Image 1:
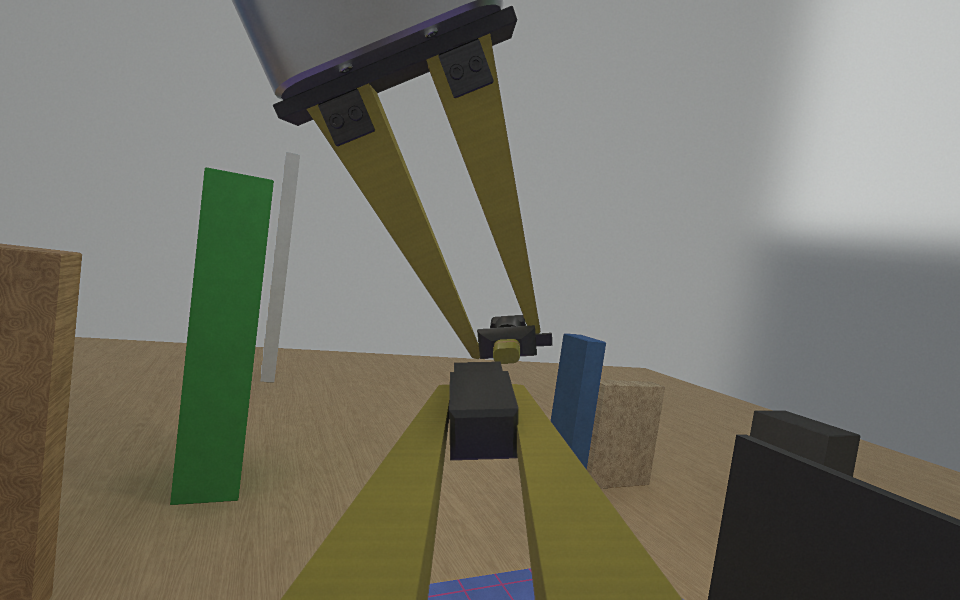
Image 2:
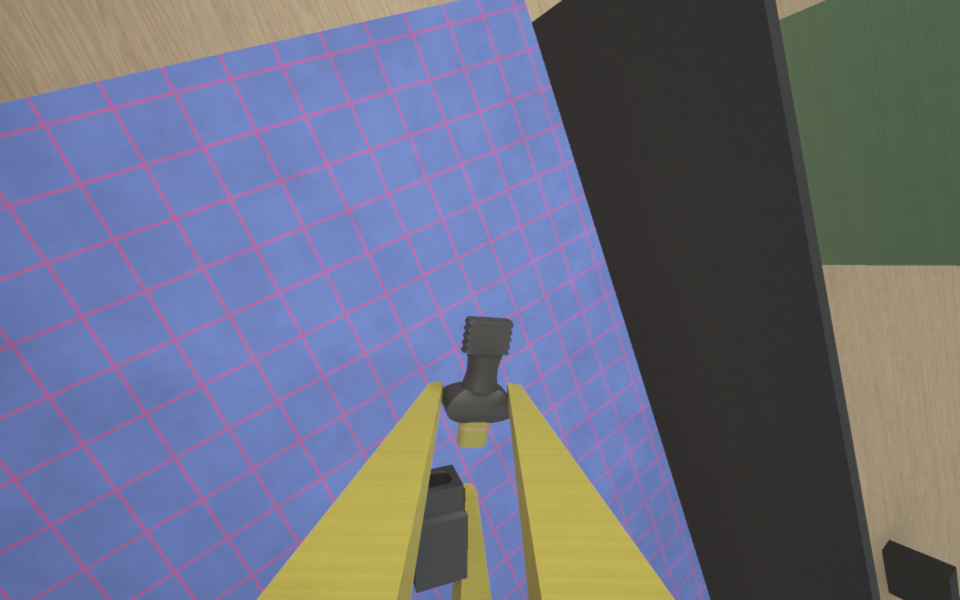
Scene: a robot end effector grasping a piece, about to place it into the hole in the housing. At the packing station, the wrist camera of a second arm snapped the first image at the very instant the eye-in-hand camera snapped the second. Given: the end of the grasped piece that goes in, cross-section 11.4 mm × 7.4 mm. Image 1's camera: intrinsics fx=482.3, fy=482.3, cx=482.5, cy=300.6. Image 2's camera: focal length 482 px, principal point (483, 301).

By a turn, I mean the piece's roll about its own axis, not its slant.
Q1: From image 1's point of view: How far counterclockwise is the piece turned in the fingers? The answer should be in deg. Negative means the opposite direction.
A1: -16
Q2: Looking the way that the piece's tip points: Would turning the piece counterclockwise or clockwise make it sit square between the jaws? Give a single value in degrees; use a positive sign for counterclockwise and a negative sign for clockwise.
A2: -16
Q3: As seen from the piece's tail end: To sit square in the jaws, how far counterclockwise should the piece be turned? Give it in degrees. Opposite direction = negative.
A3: -16
